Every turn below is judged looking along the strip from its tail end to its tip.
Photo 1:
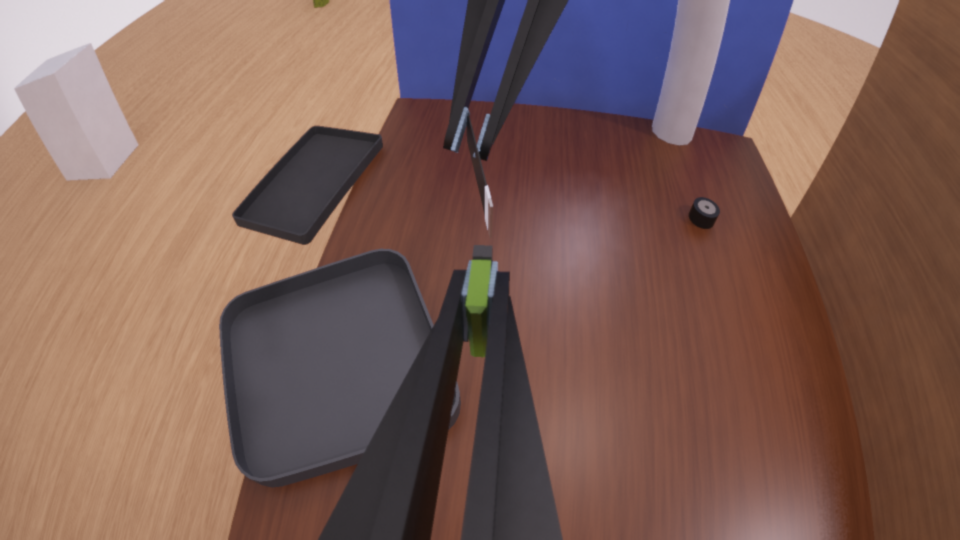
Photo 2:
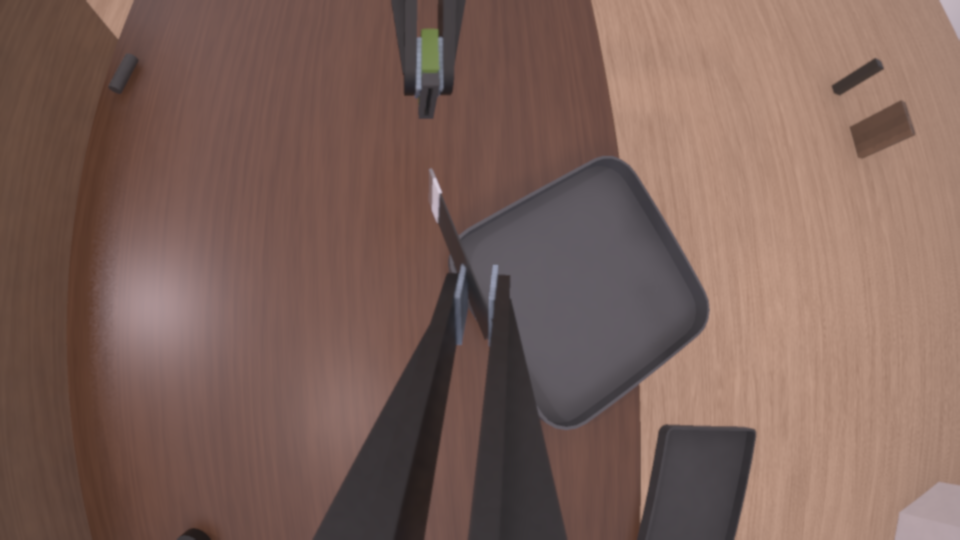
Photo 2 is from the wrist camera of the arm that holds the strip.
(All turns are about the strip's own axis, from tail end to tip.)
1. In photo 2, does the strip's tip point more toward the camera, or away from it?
away
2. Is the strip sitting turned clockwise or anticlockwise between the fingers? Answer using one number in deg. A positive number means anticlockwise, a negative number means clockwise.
-10.3
